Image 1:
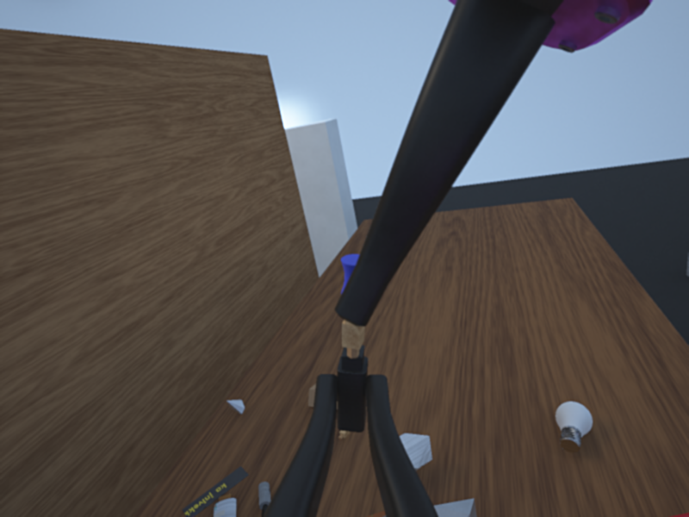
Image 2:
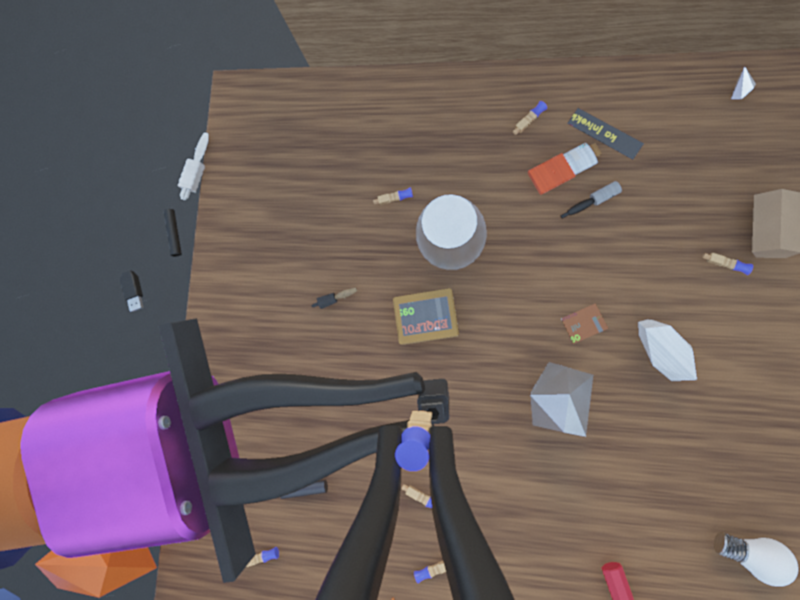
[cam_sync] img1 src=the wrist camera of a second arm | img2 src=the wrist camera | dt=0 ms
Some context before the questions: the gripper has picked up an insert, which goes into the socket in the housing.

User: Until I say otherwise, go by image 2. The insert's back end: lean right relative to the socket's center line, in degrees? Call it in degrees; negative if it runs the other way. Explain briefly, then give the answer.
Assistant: Tip at (422, 416)
30 mm back along its center line: (414, 446)
If it were straight, that would be at (417, 446)
The difference has a component of 2.8 px left
At about 3.37 px/mm, that's 2.8 / 3.37 = 0.8 mm
Its back end leans asin(0.8 / 30) = 2° that way, so its tip points right
Answer: -2

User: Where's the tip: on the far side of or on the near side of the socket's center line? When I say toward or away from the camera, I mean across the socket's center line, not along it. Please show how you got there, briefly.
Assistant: Image 2: tip at (422, 416), socket at (432, 414)
Image 1: tip at (353, 355), socket at (353, 349)
Let g be the gap along the axis, d the offset away from image 2's camera, and s the offset to the right in image 2
s ≈ -3.4 mm
In image 2 it looks 1.2 mm out along the axis: 0.29 g + 0.96 d + 0.03 s = 1.2
In image 1 it looks -1.8 mm out along the axis: 0.84 g - 0.2 d + 0.51 s = -1.8
Solving: g = 0.2 mm, d = 1.3 mm
Answer: far side
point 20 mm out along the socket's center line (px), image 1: (354, 300)
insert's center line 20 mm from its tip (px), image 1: (353, 305)
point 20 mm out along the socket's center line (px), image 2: (430, 432)
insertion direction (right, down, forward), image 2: [0.10, -0.06, 0.99]
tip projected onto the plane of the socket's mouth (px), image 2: (422, 415)
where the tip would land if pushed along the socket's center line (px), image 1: (353, 355)
